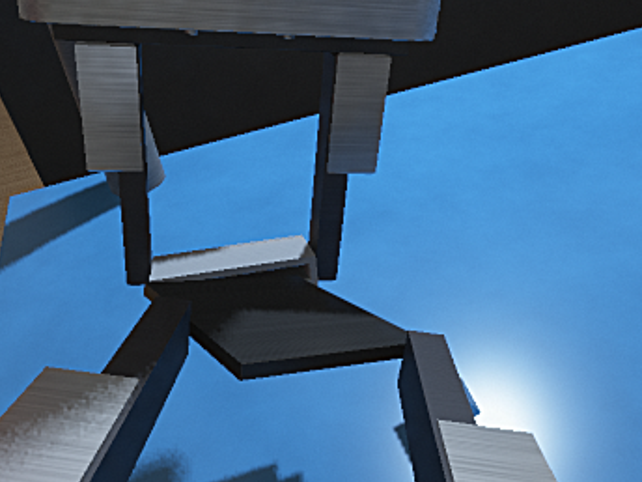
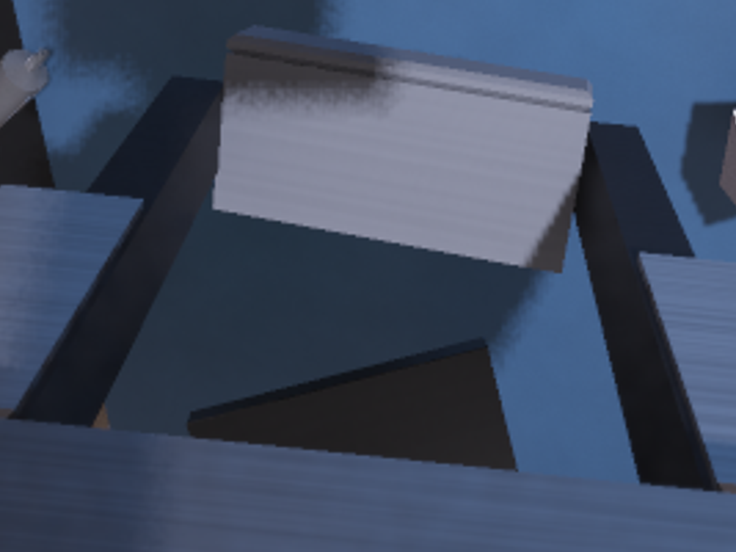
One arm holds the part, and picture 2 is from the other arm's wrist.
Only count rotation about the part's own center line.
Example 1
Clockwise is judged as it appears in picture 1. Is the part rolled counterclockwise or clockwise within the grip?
counterclockwise
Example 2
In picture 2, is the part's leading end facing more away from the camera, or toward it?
toward
